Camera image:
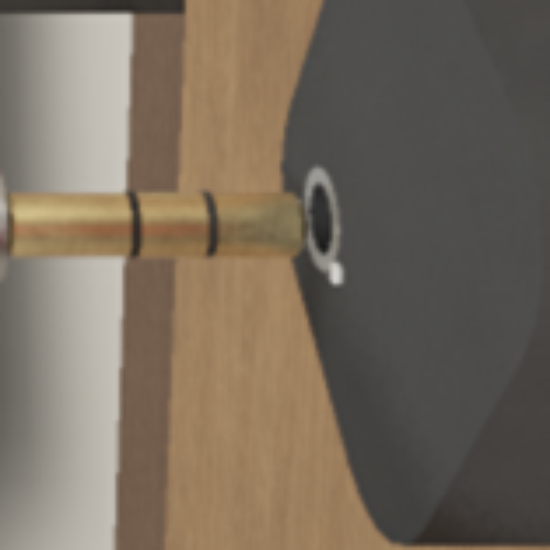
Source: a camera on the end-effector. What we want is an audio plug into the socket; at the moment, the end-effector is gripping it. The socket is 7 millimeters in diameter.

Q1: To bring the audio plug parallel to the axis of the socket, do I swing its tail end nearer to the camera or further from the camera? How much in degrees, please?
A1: 0 degrees

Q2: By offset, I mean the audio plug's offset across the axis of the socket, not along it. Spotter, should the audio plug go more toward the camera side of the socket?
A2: Yes

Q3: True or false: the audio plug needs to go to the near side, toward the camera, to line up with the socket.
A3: True
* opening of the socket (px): [321, 218]
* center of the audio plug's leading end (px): [300, 224]
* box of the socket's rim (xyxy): [309, 182, 333, 255]
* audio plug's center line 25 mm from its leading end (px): [50, 224]
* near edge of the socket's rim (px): [333, 218]
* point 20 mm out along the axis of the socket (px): [117, 218]
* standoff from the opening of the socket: 0.12 cm
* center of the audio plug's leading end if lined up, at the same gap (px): [308, 218]
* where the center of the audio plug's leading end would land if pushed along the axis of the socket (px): [312, 224]
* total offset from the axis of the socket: 0.28 cm
